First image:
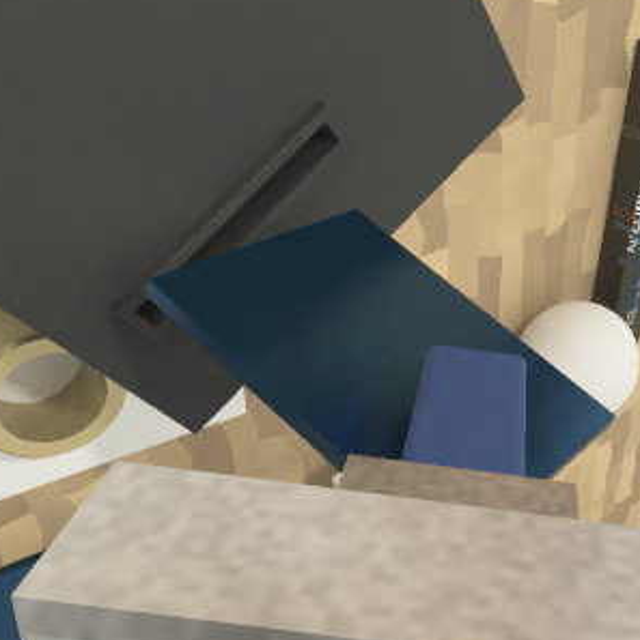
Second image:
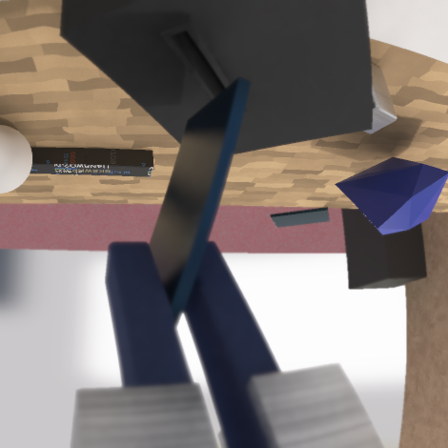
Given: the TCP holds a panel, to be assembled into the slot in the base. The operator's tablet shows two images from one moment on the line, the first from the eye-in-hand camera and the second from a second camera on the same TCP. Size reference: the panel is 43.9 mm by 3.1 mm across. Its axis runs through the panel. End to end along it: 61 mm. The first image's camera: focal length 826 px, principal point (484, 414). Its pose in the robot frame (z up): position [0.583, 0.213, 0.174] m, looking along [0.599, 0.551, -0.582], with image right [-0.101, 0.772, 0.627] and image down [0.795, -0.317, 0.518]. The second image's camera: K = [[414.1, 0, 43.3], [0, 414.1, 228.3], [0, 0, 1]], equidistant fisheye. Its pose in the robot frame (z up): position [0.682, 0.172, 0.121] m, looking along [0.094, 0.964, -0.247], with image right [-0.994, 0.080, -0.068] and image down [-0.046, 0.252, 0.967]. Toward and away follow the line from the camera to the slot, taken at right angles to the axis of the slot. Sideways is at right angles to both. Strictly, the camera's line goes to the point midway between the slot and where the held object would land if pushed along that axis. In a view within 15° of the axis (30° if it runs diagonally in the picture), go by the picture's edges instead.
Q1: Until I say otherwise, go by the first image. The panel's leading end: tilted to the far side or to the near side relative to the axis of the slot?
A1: Near side

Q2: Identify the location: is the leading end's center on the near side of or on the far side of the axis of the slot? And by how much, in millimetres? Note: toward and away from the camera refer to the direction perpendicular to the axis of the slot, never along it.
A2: Near side, 0.2 mm

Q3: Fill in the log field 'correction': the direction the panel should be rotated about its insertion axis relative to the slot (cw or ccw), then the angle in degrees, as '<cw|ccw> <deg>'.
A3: ccw 41

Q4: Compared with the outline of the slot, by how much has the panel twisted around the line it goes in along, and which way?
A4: Clockwise, 41°.

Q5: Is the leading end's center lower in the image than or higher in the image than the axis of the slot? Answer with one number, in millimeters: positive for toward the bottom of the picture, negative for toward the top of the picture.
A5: 0.5

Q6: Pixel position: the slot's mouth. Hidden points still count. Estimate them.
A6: (239, 224)

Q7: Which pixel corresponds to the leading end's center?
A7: (261, 246)

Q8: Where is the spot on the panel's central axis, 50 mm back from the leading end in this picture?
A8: (489, 438)

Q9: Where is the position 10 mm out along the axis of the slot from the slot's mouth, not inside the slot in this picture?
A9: (267, 248)

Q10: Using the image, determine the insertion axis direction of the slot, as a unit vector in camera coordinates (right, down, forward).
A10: [-0.63, -0.52, 0.58]

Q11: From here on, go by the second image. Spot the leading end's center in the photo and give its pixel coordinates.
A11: (214, 103)

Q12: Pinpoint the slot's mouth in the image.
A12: (210, 78)

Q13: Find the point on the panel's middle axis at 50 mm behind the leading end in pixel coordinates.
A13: (161, 275)

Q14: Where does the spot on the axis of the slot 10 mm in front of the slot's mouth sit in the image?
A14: (214, 107)

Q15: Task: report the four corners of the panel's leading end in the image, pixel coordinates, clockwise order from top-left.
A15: (187, 119), (239, 76), (251, 81), (196, 123)

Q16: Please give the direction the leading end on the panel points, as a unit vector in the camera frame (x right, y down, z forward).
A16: [0.32, -0.95, -0.03]

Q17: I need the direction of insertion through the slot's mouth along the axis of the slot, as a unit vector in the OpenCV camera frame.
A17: [0.07, -0.97, 0.25]

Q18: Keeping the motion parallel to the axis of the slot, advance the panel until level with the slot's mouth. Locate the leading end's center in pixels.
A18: (210, 77)

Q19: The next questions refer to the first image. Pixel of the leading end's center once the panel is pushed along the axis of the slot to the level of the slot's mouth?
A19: (237, 226)
